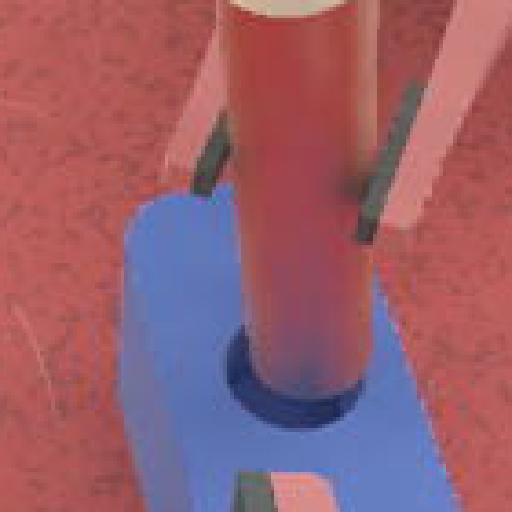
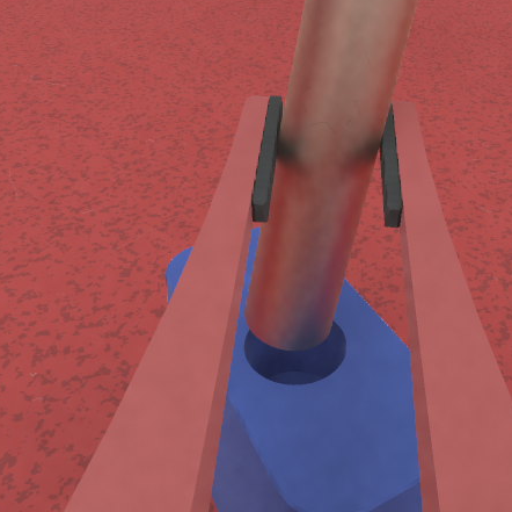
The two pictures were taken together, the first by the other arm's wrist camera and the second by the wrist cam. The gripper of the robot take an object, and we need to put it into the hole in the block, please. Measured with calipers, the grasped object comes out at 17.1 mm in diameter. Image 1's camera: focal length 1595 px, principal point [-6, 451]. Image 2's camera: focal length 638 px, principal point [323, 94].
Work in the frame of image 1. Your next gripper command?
Tilt the object's top 9.7° to the right, pivoting on its leading end. Shift the object 1.8 mm to the left. Then push it straight in.
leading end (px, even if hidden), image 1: [311, 357]
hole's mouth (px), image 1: [294, 368]
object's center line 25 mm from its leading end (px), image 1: [306, 245]
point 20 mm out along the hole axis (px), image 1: [314, 290]
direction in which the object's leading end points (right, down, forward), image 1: [0.19, 0.53, 0.83]
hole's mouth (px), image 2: [295, 343]
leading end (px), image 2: [286, 324]
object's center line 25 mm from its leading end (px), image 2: [310, 218]
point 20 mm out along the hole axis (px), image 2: [296, 260]
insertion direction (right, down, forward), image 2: [-0.03, 0.92, 0.38]
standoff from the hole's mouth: 4.5 mm
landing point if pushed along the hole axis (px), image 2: [286, 342]
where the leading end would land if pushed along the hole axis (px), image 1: [306, 374]
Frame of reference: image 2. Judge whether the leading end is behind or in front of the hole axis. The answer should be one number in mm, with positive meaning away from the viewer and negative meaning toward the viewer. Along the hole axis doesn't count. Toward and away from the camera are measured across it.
0.4
